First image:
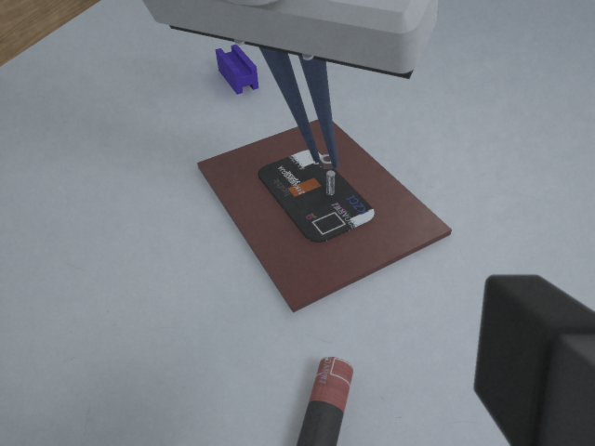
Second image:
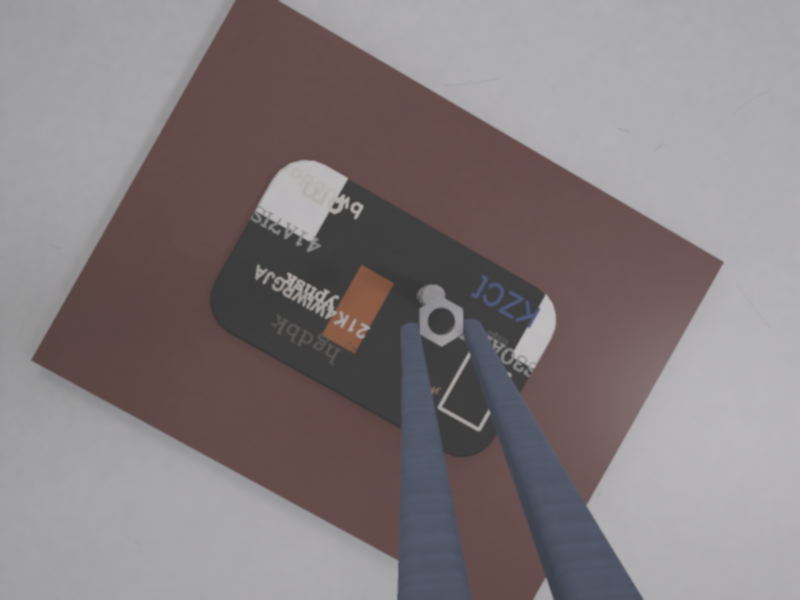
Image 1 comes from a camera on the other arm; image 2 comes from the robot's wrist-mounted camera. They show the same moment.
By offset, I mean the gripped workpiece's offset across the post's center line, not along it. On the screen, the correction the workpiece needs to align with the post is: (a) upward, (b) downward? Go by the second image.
(a) upward
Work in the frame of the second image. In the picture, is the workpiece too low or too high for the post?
It's too low in the picture.
